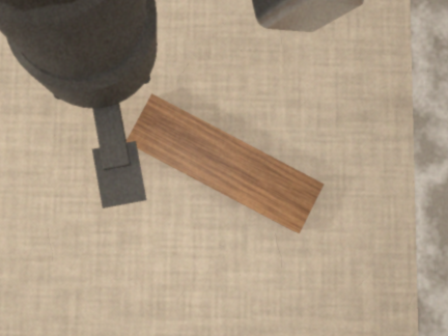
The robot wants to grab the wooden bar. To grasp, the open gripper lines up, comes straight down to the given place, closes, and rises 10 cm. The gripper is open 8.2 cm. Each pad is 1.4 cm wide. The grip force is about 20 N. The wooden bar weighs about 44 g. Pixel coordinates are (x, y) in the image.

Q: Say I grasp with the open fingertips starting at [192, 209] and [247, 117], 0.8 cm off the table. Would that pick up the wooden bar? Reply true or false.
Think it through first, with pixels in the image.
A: Way in: clear.
The fingers overlap it by 0.5 cm from their tips.
Width at the pads: 4.1 cm
Once gripped, the pads press on it head-on.
Weight: about 44 g
Center of mass: [223, 163], 0.2 cm horizontally from the middle of where it's gripped
The pads can hold that.
Answer: true
